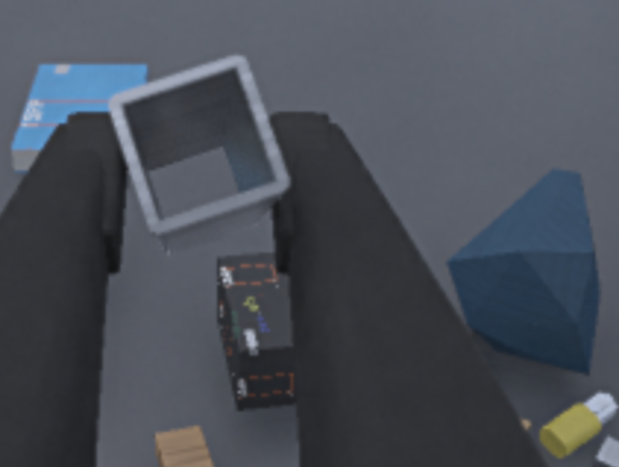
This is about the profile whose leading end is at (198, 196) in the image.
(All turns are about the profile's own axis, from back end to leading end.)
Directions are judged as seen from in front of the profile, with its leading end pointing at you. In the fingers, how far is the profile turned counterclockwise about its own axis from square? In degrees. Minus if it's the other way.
-18.7
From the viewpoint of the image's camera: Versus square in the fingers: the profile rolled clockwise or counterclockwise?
counterclockwise
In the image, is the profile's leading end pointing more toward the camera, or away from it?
away
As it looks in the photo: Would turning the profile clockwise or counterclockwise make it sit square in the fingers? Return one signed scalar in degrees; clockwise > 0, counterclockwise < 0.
18.7
